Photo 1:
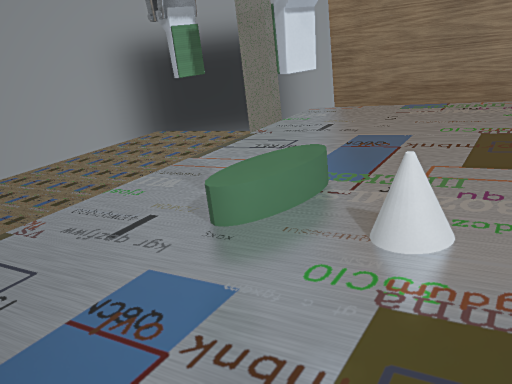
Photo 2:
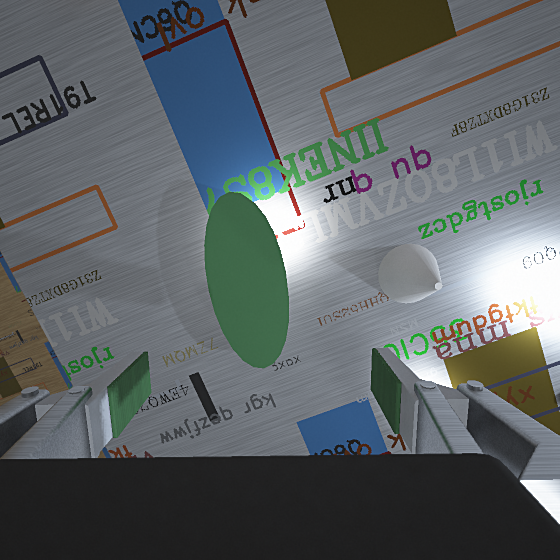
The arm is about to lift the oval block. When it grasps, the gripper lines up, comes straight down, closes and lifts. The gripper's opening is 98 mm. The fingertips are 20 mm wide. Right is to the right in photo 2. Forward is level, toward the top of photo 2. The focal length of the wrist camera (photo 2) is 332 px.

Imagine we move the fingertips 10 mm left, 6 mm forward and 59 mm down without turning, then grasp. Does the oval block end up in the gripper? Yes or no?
No

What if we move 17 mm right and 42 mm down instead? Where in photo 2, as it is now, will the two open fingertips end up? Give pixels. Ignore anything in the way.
(208, 339) and (381, 337)

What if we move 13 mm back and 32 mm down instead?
(174, 368) and (354, 365)
